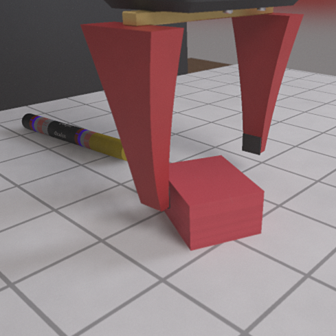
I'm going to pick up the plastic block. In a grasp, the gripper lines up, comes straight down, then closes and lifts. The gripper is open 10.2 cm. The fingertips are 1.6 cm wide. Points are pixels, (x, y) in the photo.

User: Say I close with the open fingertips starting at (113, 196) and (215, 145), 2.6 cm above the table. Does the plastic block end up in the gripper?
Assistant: No
